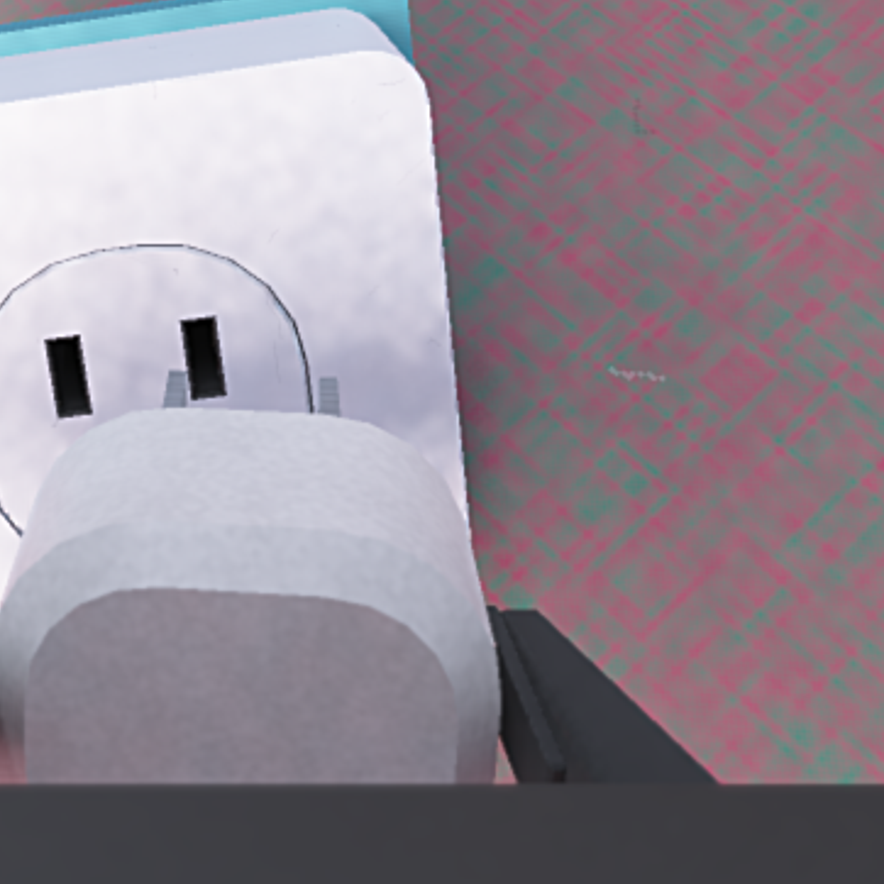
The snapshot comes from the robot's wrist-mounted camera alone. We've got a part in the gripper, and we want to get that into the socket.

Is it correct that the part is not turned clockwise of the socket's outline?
No
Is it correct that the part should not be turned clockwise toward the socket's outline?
Yes
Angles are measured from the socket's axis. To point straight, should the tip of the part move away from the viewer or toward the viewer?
toward
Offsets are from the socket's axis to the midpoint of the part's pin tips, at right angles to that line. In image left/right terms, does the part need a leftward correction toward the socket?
Yes
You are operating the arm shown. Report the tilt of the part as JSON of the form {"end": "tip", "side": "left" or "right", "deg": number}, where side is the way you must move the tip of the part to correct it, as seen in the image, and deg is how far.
{"end": "tip", "side": "left", "deg": 6.2}
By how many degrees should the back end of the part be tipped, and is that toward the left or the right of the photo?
6.2°, toward the right.
